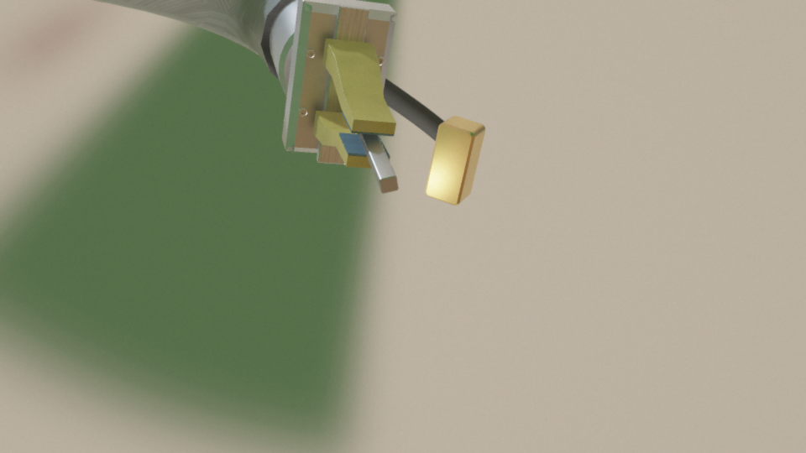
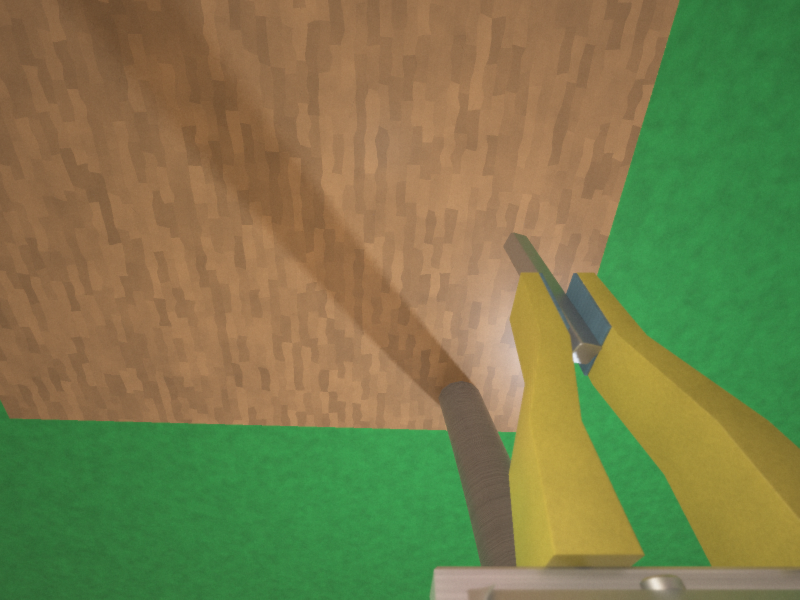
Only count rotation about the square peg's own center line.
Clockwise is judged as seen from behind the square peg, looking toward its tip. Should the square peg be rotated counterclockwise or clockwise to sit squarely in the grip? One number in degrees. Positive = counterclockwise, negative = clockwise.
19

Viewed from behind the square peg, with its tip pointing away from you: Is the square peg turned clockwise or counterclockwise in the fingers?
Clockwise
